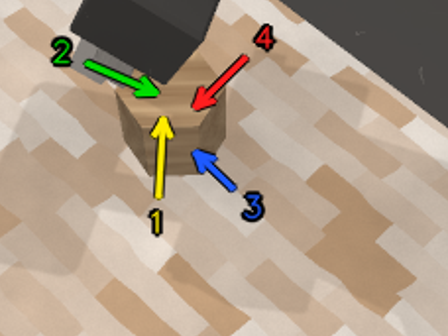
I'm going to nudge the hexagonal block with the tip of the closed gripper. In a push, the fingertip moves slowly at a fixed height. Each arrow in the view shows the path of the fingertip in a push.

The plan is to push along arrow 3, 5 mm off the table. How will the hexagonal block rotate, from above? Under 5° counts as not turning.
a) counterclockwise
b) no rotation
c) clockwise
b
